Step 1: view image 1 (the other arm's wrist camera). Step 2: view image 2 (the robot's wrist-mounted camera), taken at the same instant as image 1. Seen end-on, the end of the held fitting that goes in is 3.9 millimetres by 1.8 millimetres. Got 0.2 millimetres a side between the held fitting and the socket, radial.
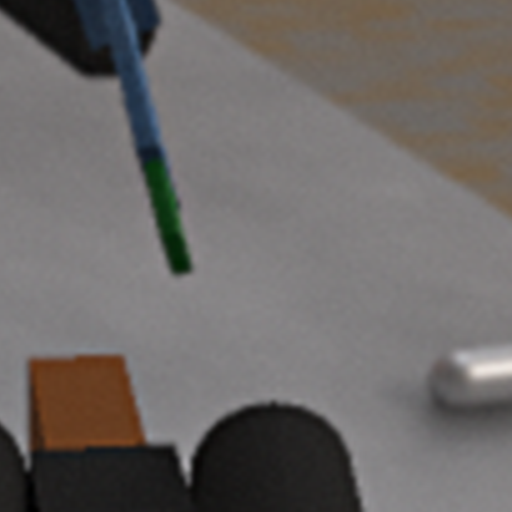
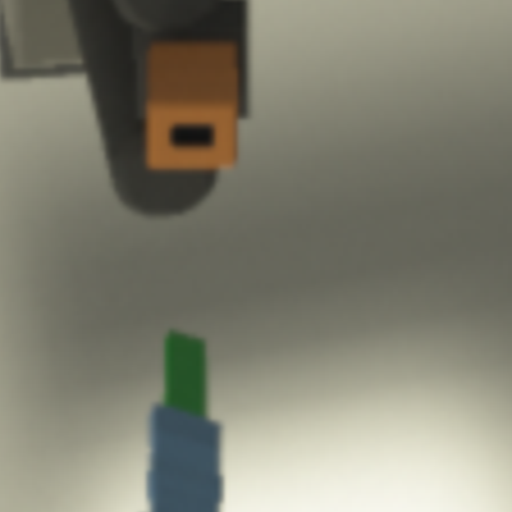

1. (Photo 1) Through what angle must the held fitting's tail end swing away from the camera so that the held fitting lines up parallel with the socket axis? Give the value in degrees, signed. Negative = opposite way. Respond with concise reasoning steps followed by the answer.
Tip at (176, 255)
50 mm back along its center line: (118, 20)
If it were straight, that would be at (99, 20)
The difference has a component of 5.4 px away from the camera
At about 9.61 px/mm, that's 5.4 / 9.61 = 0.6 mm
Its tail end leans asin(0.6 / 50) = 1° that way, so its tip points toward the camera
Answer: -1

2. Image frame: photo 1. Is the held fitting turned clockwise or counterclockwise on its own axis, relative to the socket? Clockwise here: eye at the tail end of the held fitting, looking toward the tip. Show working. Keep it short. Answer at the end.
Across its tip, its midline runs from (166, 259) to (187, 251)
Matched to the socket, that would run from (165, 255) to (187, 255)
So it's rolled about 20° clockwise
Answer: Clockwise

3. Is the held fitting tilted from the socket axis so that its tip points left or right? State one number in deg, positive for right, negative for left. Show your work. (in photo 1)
Tip at (176, 255)
50 mm back along its center line: (118, 20)
If it were straight, that would be at (99, 20)
The difference has a component of 18.2 px right
At about 10.15 px/mm, that's 18.2 / 10.15 = 1.8 mm
Its tail end leans asin(1.8 / 50) = 2° that way, so its tip points left
Answer: -2

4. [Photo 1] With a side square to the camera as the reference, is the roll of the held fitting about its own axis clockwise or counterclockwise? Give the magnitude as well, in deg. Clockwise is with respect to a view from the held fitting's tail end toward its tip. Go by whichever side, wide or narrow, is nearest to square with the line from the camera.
Clockwise, 5 degrees

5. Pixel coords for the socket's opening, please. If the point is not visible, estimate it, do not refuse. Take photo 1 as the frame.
(74, 407)

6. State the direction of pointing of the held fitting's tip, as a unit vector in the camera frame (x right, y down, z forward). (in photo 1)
[0.09, 0.56, -0.83]

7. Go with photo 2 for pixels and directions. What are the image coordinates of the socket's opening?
(192, 136)

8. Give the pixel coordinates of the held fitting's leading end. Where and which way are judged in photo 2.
(185, 342)

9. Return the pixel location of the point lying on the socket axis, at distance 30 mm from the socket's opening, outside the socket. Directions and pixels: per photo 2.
(192, 279)

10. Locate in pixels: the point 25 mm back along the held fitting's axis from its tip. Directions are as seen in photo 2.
(185, 492)

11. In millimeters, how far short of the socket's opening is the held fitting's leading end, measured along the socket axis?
21.7 mm

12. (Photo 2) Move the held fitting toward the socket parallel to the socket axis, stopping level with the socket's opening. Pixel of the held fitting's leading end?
(185, 237)

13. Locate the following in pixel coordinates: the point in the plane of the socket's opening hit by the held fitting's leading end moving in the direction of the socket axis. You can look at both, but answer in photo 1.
(221, 392)

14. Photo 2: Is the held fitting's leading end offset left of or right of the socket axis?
Left

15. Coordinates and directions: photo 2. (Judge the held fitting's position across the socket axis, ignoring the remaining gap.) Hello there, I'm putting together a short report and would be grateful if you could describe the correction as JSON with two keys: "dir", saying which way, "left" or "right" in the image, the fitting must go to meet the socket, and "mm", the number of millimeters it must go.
{"dir": "right", "mm": 0.7}
